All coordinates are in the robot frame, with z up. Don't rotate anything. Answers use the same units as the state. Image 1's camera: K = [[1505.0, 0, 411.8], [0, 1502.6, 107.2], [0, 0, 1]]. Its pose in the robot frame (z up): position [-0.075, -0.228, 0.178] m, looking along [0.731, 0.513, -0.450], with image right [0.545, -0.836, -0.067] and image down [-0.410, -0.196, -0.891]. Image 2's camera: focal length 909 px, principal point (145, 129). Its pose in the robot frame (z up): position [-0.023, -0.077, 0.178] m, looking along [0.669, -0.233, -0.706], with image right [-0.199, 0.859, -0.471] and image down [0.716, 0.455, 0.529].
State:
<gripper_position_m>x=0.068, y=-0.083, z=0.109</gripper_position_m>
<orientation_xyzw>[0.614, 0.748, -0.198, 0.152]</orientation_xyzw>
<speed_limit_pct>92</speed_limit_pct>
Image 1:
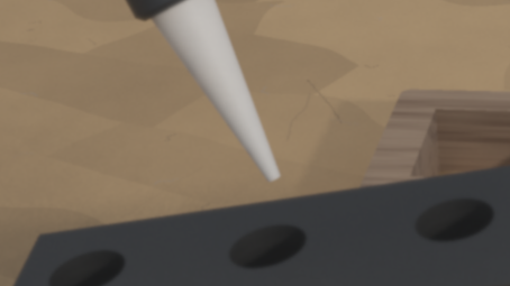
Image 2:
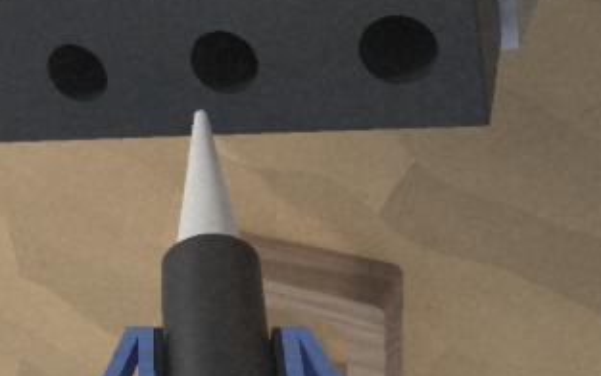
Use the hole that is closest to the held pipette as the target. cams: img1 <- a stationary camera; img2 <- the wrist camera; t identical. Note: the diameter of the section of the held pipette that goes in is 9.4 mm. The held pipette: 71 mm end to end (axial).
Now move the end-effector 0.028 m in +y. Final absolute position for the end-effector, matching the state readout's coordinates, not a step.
x=0.068, y=-0.055, z=0.109
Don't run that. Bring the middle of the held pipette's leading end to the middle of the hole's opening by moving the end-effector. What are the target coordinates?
x=0.063, y=-0.084, z=0.101
